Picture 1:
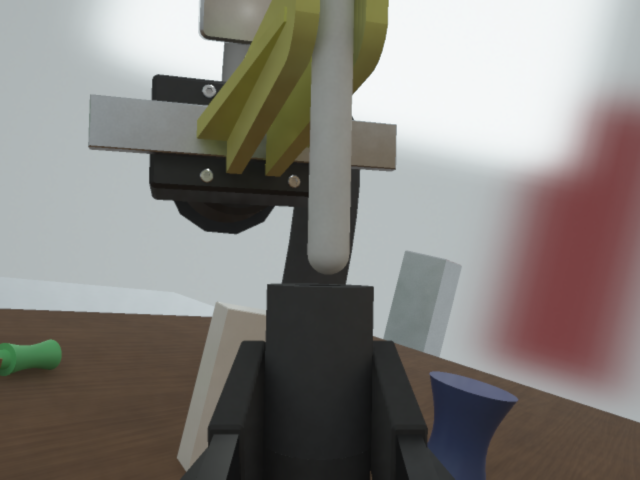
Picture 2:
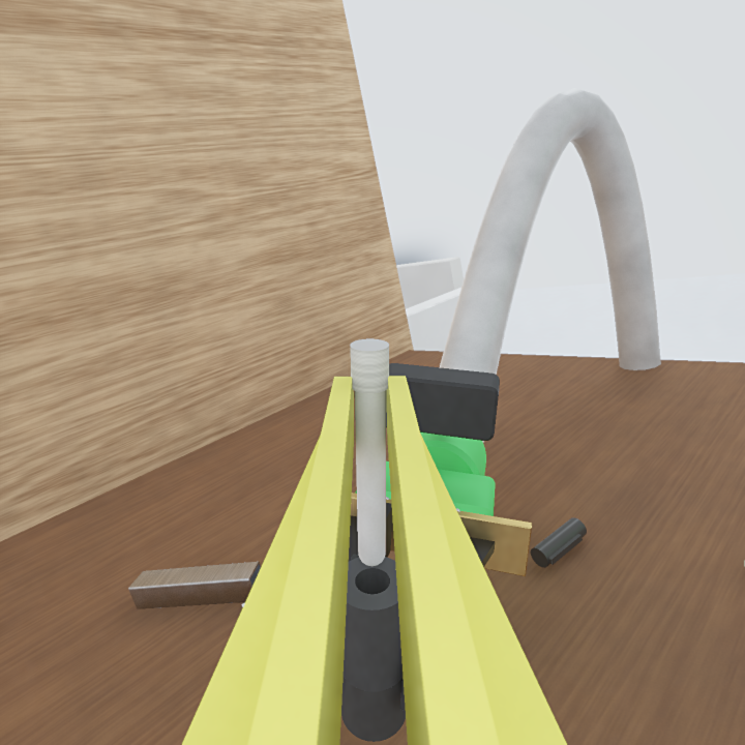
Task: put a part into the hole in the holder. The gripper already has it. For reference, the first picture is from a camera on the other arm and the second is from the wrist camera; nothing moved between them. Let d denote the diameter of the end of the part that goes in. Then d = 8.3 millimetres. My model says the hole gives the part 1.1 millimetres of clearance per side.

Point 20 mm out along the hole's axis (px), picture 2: (371, 524)
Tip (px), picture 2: (372, 562)
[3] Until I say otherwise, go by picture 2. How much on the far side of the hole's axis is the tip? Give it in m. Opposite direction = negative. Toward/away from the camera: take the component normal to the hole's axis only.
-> 0.0051
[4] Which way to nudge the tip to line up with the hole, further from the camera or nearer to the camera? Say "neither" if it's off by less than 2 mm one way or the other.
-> Nearer
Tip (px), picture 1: (327, 274)
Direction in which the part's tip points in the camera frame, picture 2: [0.01, 0.93, 0.36]
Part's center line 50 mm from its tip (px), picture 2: (370, 413)
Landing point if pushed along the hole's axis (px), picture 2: (372, 568)
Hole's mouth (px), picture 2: (372, 580)
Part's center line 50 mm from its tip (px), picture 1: (333, 24)
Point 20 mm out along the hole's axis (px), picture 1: (322, 188)
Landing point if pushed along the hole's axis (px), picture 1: (327, 286)
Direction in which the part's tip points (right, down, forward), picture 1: [-0.02, 1.00, -0.03]
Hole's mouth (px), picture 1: (320, 285)
